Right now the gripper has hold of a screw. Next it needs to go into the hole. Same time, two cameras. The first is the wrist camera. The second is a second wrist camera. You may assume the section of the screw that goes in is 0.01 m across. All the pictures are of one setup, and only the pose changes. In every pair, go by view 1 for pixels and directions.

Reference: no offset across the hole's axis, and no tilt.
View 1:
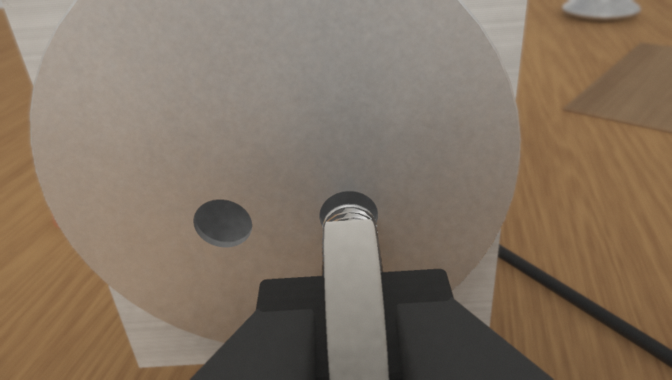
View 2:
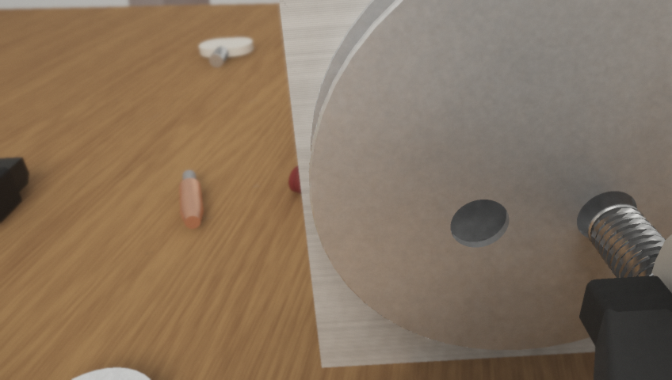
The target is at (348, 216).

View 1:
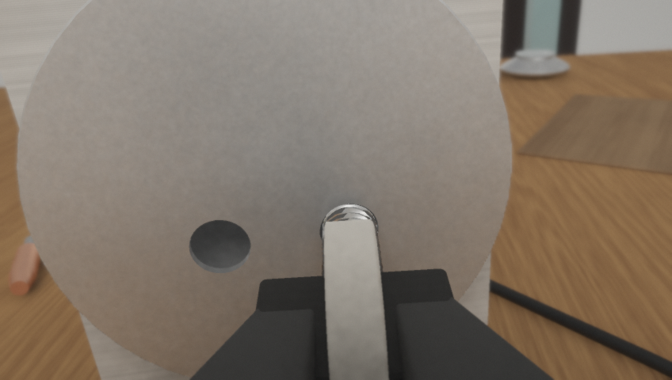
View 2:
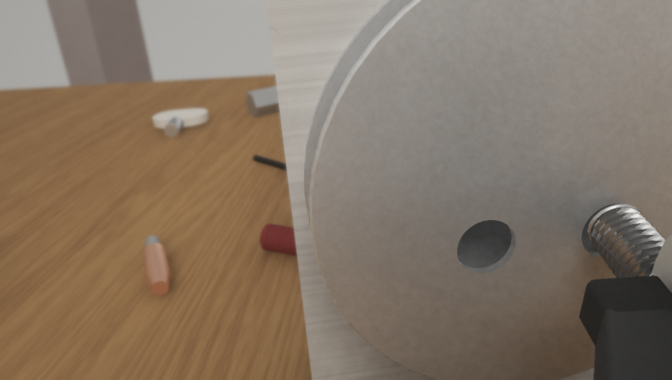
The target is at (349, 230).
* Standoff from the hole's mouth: 1.0 mm

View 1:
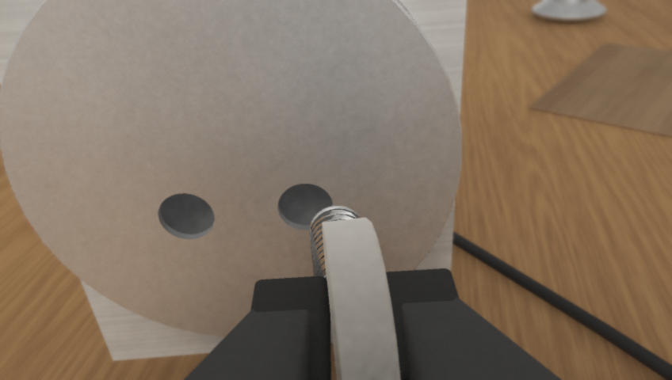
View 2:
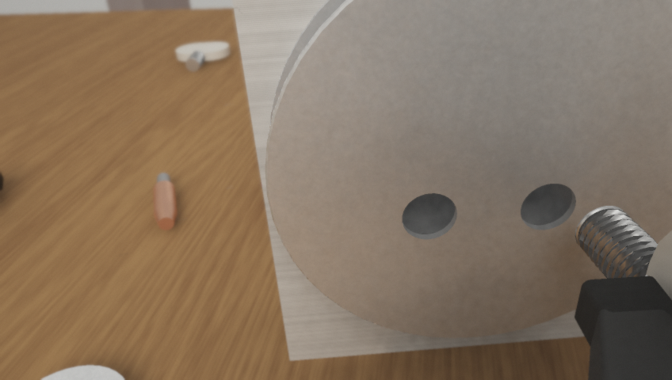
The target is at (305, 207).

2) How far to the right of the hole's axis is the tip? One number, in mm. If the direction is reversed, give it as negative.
5.6
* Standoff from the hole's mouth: 9.6 mm

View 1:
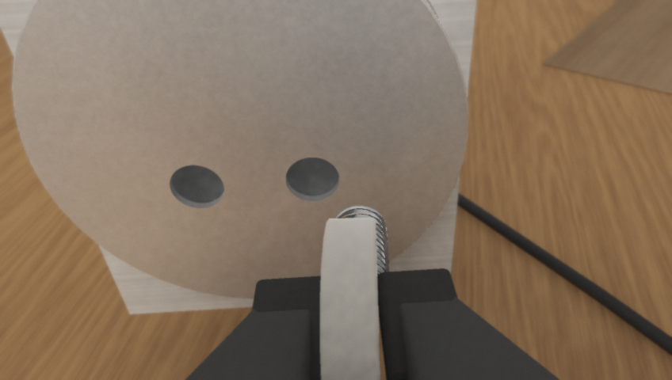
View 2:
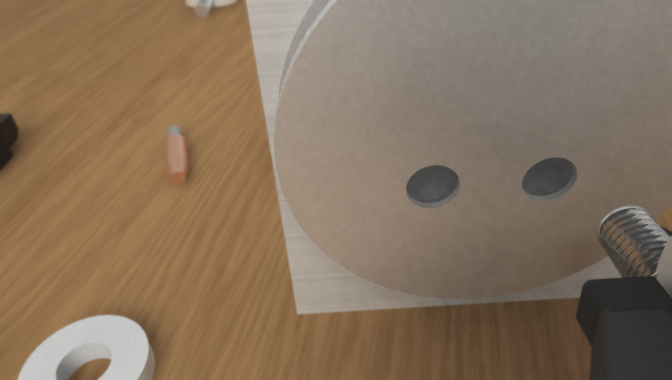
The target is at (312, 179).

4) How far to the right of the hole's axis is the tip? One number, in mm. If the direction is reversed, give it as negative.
8.7
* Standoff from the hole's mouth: 14.5 mm

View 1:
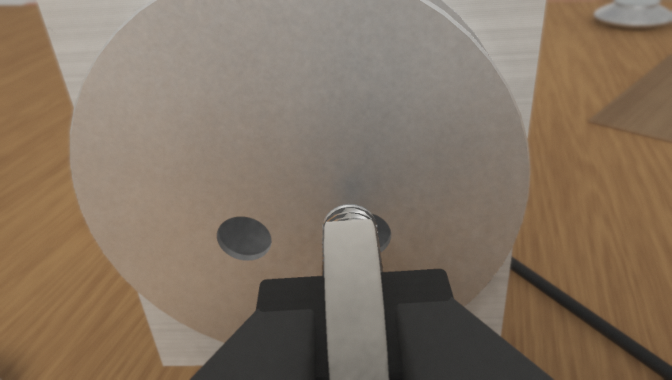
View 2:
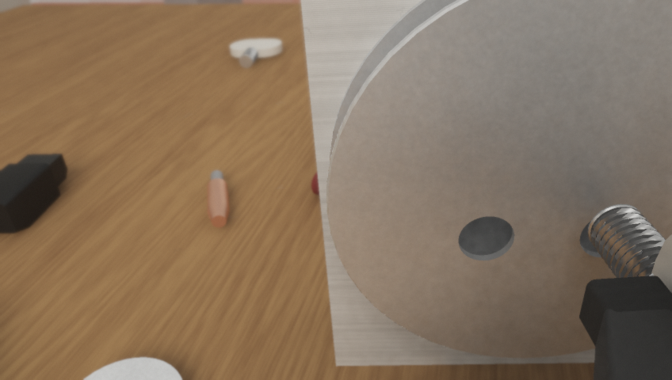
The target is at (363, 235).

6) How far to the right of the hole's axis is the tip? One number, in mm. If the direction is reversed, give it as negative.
-2.6
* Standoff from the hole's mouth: 5.2 mm
